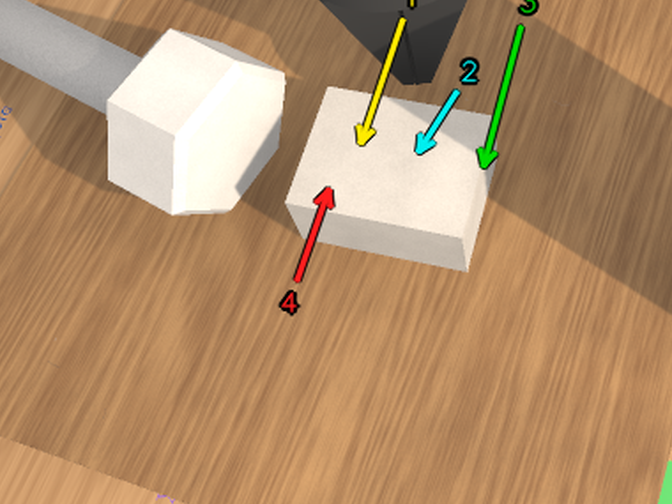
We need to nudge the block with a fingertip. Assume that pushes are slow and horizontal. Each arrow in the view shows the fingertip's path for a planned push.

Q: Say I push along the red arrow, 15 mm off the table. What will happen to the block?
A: It slides, and turns clockwise by about 25° (seen from above).

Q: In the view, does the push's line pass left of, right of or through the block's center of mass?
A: Left of it

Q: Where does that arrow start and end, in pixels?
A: From (297, 279) to (328, 190)
